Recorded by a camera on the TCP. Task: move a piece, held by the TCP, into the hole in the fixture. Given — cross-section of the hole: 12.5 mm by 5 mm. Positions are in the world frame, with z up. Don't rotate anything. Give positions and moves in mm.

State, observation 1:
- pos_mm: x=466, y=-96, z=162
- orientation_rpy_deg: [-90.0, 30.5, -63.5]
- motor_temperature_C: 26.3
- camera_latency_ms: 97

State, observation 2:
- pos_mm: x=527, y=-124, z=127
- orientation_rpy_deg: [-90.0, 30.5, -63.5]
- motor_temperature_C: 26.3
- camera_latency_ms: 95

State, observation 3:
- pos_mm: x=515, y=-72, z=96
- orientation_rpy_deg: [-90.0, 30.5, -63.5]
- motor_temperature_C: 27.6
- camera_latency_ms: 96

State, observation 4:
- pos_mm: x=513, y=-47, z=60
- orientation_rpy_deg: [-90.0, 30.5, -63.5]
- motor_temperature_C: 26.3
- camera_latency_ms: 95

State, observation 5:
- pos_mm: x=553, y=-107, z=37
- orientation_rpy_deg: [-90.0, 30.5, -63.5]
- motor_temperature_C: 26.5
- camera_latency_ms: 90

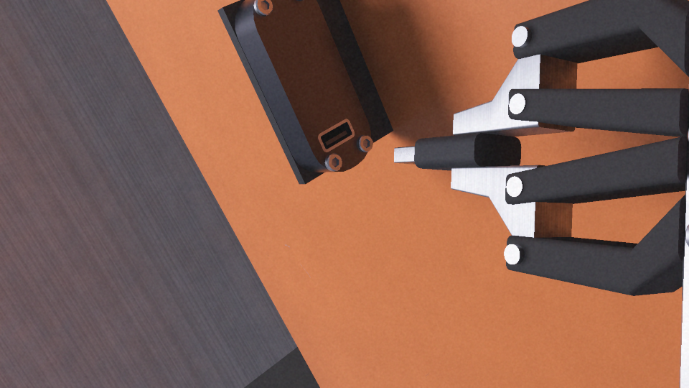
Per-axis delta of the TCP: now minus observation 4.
x=40, y=-60, z=-23
